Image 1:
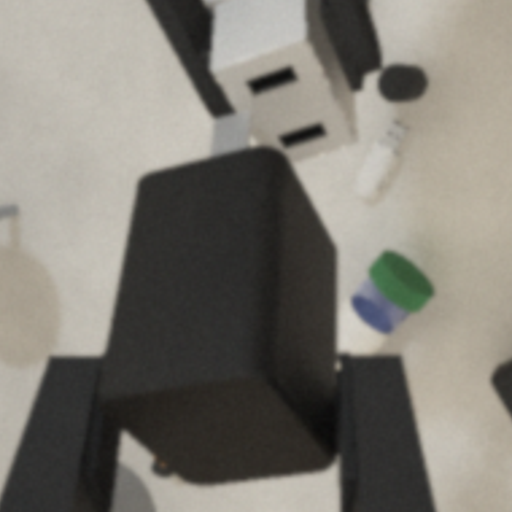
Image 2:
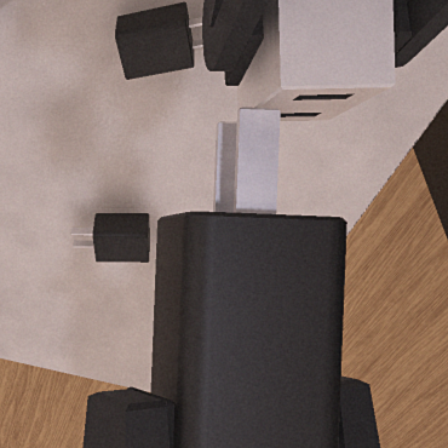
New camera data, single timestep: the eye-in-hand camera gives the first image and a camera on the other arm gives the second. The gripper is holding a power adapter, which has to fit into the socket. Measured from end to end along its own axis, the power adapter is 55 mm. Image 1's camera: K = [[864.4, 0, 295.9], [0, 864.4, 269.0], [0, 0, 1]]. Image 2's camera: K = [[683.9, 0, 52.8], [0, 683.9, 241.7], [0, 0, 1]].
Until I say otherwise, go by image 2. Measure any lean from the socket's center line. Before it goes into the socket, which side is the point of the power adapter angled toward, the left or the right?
It's angled toward the right.
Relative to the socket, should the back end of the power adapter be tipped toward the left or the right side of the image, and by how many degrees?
Toward the right side, 4 degrees
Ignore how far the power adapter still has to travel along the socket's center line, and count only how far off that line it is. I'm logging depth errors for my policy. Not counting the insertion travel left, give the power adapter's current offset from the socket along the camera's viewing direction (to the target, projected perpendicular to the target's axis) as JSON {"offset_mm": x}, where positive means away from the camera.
{"offset_mm": 1}
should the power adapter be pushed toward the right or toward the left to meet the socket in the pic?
toward the right
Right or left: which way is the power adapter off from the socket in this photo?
It's off to the left.
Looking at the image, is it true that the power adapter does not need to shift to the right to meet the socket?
No
